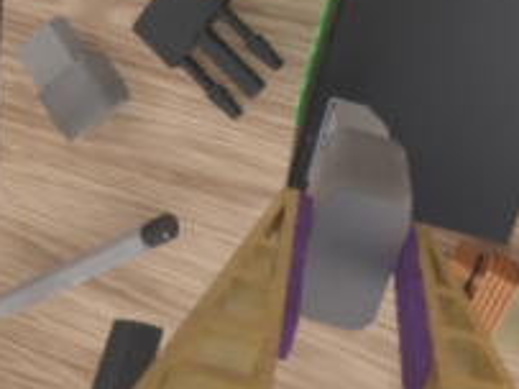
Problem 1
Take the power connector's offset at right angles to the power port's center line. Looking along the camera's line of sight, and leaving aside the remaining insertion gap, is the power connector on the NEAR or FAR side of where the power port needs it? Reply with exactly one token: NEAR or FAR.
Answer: NEAR
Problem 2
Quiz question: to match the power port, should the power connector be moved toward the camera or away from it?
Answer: Away from it
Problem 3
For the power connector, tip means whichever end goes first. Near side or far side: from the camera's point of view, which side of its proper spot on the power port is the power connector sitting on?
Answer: Near side
